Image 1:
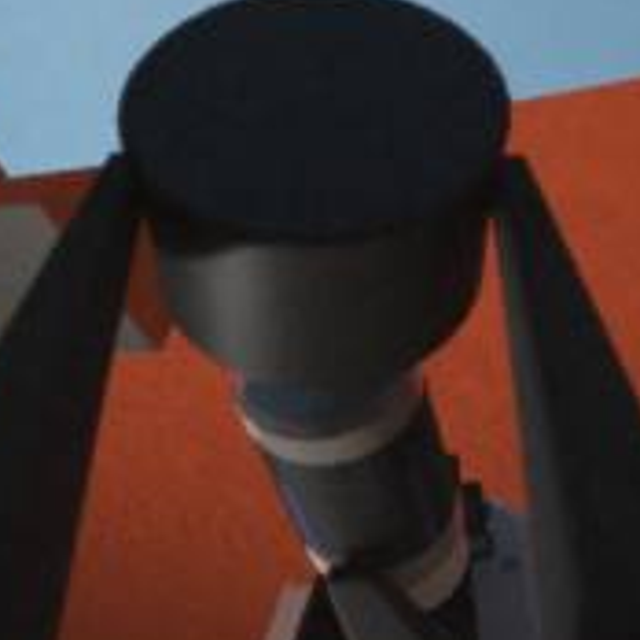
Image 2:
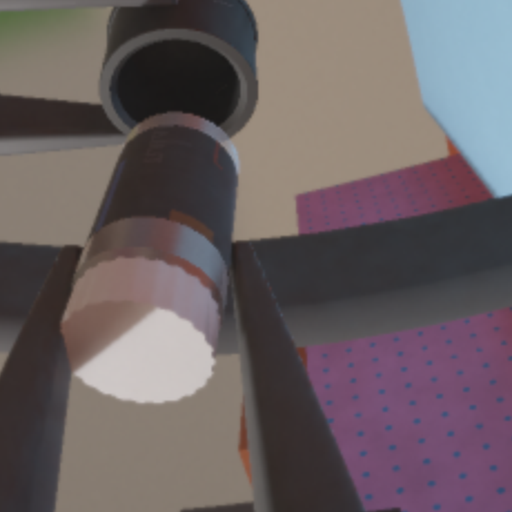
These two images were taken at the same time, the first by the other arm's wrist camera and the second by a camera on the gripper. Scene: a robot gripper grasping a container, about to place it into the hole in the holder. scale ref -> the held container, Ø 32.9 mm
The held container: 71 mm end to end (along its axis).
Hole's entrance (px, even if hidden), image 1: (319, 258)
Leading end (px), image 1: (320, 358)
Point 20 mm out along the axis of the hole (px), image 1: (323, 337)
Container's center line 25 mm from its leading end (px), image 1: (351, 441)
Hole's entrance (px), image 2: (178, 94)
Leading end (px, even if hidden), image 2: (180, 160)
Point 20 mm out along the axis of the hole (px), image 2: (175, 138)
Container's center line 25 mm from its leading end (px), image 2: (167, 215)
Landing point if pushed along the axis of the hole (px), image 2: (184, 96)
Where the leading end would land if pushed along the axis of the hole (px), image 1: (315, 249)
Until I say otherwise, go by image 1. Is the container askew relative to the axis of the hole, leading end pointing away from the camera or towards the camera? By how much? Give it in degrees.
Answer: 5 degrees away
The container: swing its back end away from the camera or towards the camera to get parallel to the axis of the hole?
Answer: Away
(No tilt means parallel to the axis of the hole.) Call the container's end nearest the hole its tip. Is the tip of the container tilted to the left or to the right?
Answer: The tip is tilted to the left.
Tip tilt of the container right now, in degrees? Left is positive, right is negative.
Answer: +11°
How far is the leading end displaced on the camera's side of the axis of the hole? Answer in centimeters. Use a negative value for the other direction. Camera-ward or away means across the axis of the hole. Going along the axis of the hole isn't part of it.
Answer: -0.2
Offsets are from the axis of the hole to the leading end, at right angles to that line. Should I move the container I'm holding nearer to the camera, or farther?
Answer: I should move it nearer.
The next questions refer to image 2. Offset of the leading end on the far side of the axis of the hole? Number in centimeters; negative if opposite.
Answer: 0.1
